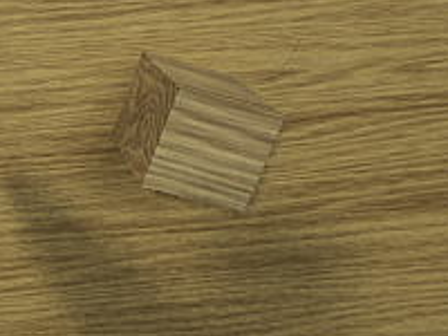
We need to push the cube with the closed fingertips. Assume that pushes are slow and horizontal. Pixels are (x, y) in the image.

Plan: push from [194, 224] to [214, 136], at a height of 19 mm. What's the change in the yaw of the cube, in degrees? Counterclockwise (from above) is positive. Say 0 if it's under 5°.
26
